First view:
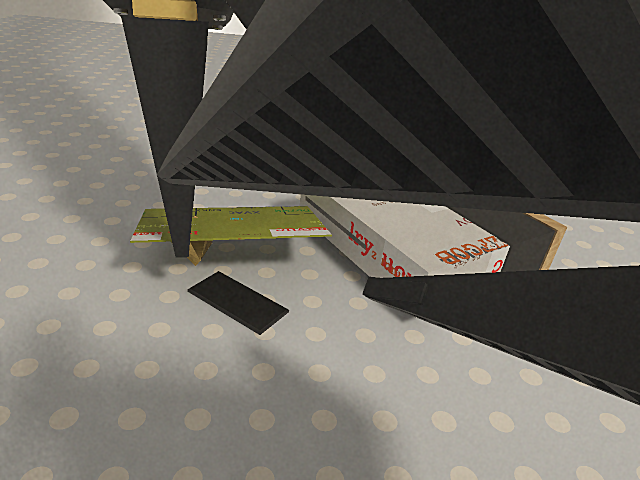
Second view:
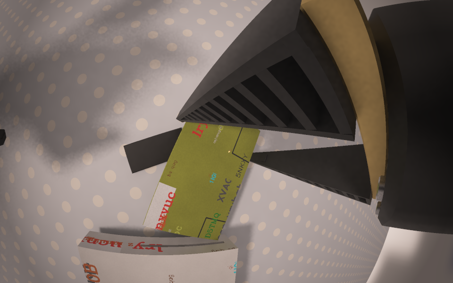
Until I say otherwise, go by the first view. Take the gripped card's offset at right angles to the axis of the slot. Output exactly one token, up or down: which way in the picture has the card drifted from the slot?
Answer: up
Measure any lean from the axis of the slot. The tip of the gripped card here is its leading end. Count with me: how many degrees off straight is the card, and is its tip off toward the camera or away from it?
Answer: 17.3 degrees, toward the camera.
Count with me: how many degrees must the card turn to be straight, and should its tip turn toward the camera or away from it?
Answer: 17.3 degrees, away from the camera.
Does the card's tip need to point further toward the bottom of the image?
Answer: No
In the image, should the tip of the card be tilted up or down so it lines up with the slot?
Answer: up
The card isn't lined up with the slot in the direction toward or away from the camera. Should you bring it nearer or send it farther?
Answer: Farther
